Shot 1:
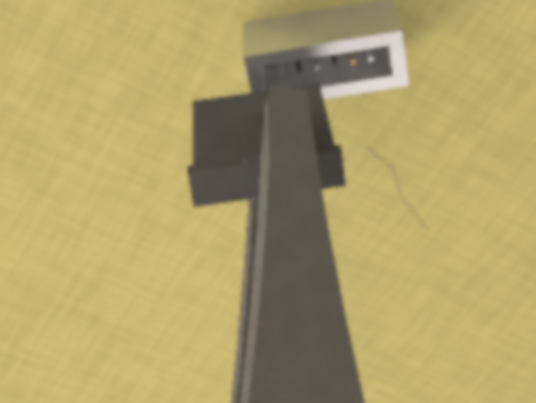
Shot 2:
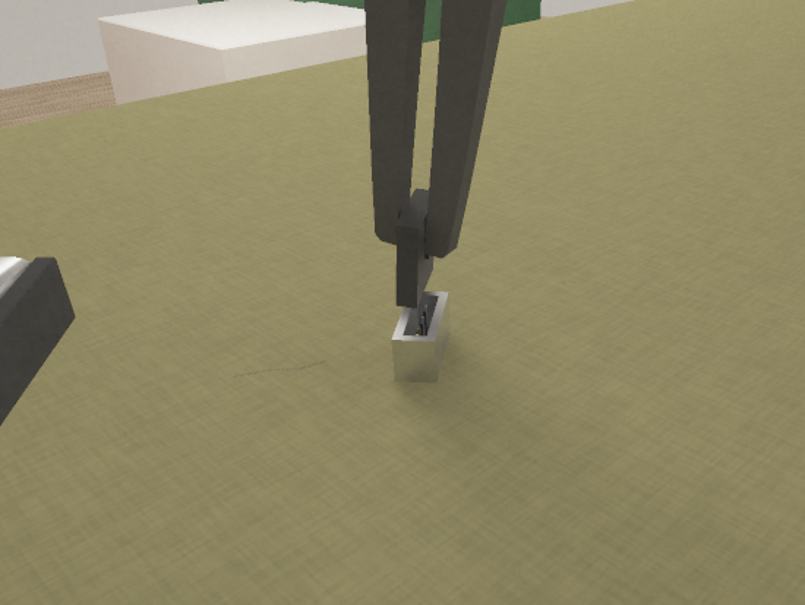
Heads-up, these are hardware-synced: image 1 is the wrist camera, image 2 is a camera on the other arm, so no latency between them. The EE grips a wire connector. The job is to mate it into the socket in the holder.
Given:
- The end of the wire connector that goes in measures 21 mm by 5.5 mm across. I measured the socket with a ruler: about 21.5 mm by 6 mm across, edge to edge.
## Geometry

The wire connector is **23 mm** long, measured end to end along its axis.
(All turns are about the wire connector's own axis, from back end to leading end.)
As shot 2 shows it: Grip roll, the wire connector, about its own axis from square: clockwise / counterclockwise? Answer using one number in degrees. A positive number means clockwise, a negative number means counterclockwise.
-16
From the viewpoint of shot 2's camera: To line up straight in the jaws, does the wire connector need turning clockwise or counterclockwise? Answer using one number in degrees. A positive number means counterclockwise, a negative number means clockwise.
-16
